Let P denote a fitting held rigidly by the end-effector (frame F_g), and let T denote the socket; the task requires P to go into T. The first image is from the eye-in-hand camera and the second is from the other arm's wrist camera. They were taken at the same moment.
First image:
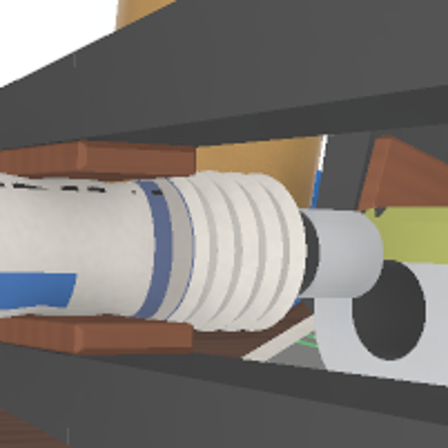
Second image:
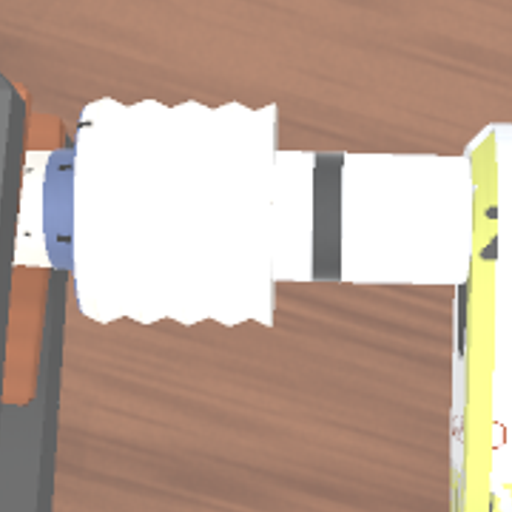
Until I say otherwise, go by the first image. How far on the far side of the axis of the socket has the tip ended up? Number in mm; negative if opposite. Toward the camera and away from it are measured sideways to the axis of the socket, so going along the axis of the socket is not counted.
4.1
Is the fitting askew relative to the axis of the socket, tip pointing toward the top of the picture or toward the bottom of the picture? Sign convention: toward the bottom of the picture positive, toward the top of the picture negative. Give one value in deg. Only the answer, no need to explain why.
0.4
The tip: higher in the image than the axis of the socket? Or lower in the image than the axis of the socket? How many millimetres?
5.0 mm higher
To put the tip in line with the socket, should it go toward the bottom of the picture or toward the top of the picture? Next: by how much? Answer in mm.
5.0 mm down
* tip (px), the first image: (353, 254)
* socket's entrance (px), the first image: (387, 309)
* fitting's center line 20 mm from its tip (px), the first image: (178, 250)
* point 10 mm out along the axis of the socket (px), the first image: (302, 310)
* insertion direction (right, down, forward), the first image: [0.88, 0.02, 0.48]
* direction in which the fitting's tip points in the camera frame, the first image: [0.87, 0.03, 0.49]
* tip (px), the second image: (466, 221)
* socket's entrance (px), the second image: (462, 292)
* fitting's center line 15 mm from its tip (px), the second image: (224, 214)
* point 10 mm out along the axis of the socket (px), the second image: (308, 287)
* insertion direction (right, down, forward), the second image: [0.99, 0.03, 0.10]
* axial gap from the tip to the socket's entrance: 0.2 mm
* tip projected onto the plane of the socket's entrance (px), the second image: (469, 221)
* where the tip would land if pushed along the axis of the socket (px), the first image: (354, 254)
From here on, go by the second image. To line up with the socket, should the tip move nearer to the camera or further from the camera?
further
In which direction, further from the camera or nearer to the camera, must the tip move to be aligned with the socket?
further
